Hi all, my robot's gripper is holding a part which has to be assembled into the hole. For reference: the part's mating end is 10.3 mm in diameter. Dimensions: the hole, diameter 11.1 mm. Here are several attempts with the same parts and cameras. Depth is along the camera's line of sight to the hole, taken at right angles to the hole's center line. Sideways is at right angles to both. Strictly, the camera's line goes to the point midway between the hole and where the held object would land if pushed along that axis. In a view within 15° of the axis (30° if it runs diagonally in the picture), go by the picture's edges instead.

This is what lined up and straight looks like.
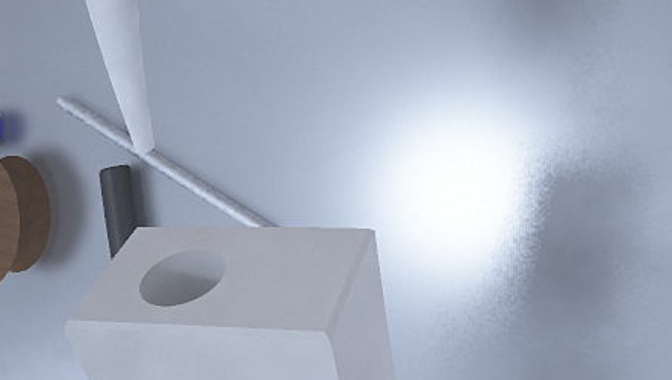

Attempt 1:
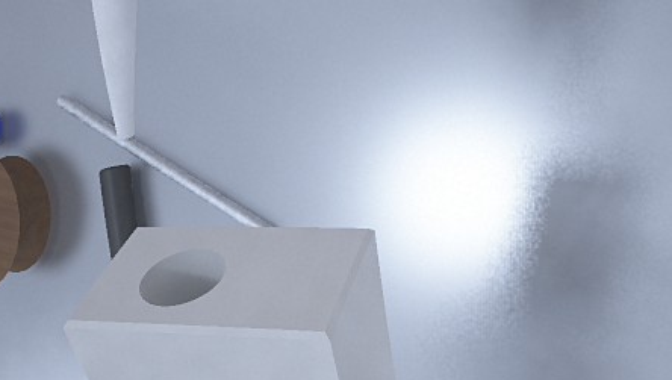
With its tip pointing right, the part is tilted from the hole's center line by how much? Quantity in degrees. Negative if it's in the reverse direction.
-7

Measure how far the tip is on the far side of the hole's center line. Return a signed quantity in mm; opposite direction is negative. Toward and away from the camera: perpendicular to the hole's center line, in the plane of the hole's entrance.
+6.7

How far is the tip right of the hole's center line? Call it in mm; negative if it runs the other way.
-1.7
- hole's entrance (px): (182, 276)
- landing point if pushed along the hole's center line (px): (160, 254)

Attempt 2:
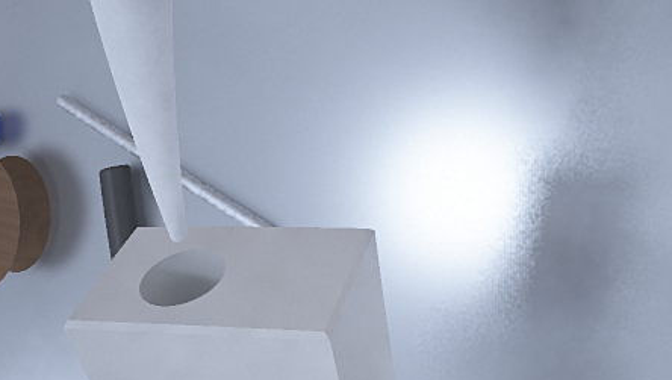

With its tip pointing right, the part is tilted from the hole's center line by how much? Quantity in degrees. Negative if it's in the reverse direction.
-2

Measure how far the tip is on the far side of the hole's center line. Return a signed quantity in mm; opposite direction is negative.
+2.4

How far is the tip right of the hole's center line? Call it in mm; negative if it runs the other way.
+1.0
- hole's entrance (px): (182, 276)
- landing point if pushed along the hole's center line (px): (187, 263)

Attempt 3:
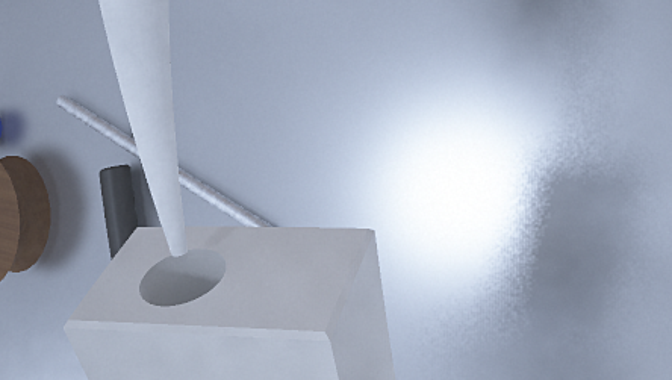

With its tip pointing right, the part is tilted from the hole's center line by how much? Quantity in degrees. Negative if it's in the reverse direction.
-3

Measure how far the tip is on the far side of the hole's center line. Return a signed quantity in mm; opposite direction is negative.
+1.7

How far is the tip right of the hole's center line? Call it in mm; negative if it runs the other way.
+0.6
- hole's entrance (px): (182, 276)
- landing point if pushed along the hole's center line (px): (184, 267)

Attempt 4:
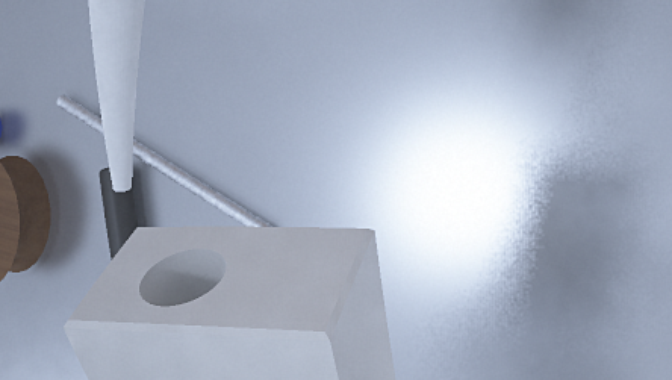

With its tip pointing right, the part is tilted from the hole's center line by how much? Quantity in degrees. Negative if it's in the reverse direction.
-12

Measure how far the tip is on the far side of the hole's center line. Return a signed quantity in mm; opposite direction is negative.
-2.5

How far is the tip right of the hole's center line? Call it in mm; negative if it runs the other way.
-3.5
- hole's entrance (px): (182, 276)
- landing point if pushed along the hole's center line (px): (158, 297)
